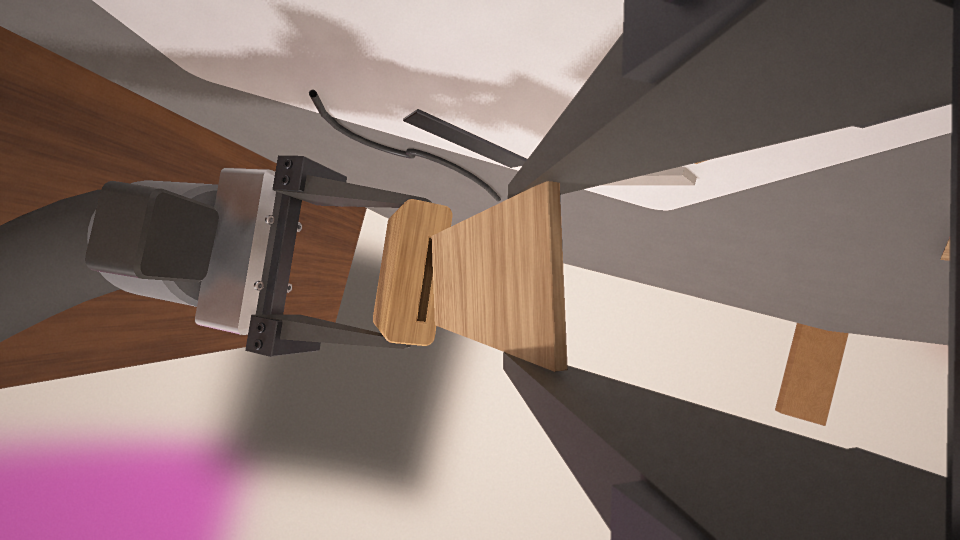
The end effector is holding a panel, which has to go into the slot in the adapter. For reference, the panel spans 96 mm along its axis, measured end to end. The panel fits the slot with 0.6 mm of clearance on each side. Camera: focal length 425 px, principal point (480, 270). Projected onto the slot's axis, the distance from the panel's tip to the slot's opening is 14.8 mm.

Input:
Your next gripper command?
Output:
Twist the panel 10.3 degrees clockwise, as seen from its rear end. Then guide it straight in.

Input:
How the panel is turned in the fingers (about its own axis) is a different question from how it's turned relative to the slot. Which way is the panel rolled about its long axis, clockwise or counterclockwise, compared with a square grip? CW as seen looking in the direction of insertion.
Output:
counterclockwise
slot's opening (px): (427, 279)
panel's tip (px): (436, 280)
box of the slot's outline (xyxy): [417, 236, 438, 322]
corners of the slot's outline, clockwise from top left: (429, 236), (438, 238), (425, 322), (417, 321)
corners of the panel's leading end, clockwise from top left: (431, 236), (438, 236), (441, 324), (434, 325)
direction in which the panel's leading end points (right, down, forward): [-0.33, 0.03, 0.94]
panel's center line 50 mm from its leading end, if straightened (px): (475, 283)
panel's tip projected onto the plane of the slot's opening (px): (428, 279)
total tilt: 1.8 degrees
